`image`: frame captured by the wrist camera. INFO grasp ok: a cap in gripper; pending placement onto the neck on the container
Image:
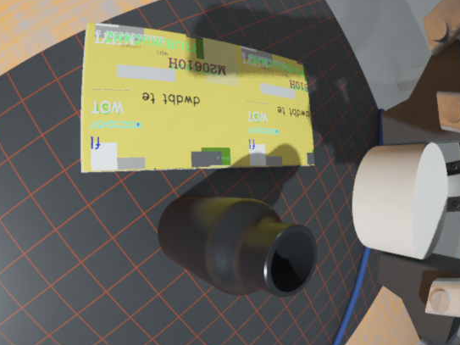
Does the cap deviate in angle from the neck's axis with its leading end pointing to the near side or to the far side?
Far side

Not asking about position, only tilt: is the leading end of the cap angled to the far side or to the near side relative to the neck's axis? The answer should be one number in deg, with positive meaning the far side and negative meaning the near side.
2.9

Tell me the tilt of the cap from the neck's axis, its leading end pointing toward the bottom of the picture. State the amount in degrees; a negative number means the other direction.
-3.2

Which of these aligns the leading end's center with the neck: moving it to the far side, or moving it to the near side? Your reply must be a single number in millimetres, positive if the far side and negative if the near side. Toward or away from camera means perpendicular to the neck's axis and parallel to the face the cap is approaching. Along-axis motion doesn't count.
-8.6

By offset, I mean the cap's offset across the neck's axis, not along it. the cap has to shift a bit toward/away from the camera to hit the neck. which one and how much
toward, 8.6 mm

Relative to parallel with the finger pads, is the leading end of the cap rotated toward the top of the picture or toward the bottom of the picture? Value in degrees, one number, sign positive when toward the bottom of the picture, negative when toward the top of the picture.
0.1
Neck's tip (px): (294, 262)
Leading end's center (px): (379, 197)
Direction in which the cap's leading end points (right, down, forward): [-0.38, -0.01, 0.92]
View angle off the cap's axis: 60.3°
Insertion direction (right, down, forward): [-0.44, 0.04, 0.90]
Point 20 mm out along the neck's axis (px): (359, 279)
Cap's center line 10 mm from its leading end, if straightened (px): (416, 197)
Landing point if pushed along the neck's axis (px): (325, 195)
